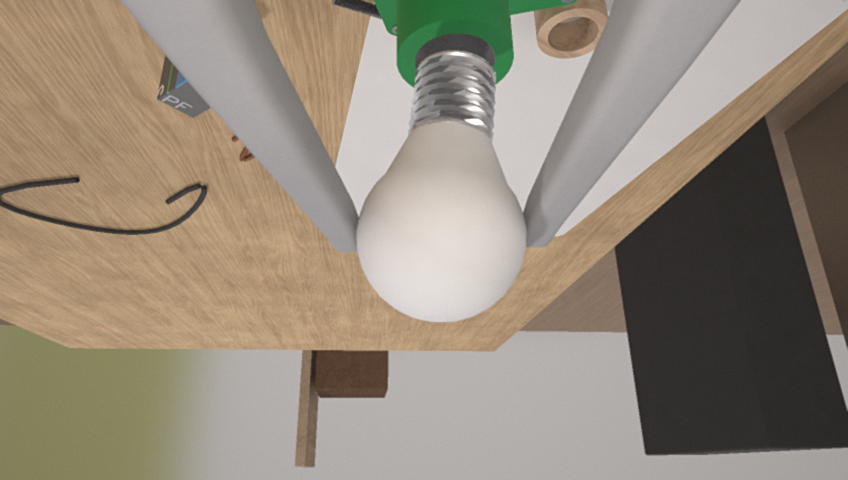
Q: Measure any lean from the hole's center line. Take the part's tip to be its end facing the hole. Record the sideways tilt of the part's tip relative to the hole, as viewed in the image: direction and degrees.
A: Right, 6°
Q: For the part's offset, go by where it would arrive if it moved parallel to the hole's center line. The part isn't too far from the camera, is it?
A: No, it isn't.
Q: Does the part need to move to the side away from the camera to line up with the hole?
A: Yes
